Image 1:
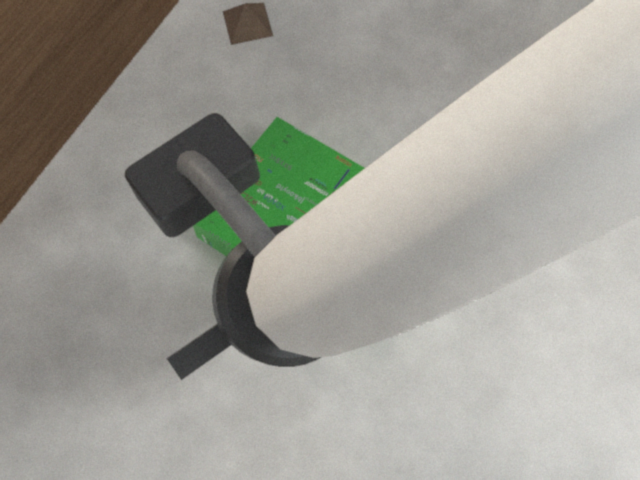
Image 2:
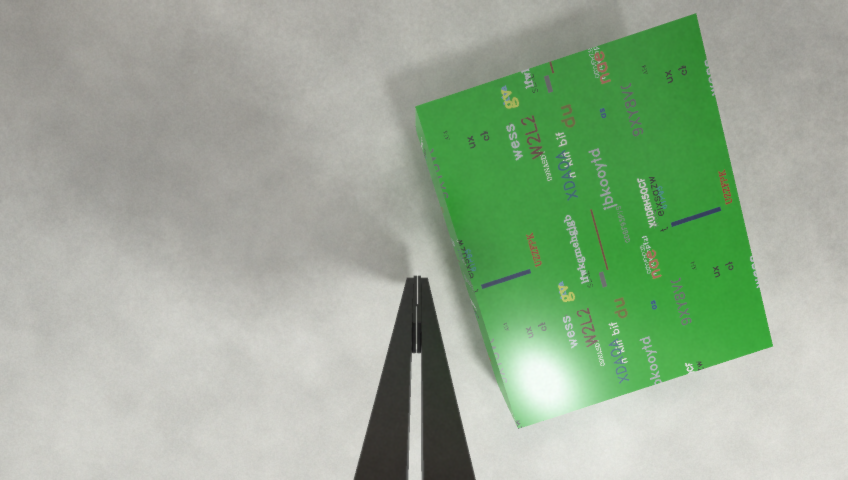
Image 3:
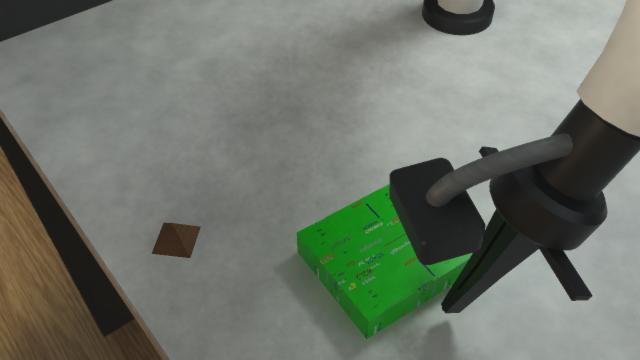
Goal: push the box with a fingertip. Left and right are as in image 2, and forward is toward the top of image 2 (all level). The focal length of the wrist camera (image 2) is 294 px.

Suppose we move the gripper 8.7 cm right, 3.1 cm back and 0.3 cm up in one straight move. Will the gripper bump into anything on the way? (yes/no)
yes
